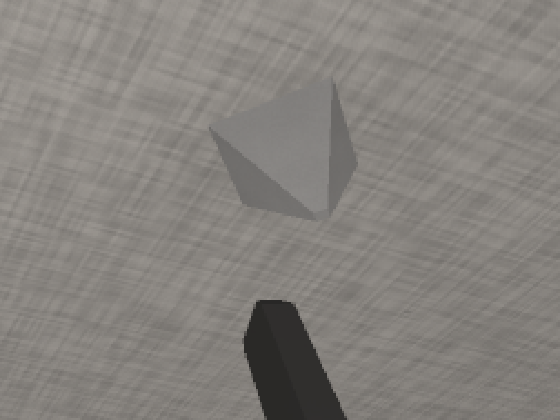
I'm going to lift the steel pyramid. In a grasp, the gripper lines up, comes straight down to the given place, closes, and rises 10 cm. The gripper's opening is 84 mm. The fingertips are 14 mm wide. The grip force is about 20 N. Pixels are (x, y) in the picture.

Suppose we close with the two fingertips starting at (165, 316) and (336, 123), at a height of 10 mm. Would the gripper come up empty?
Yes.
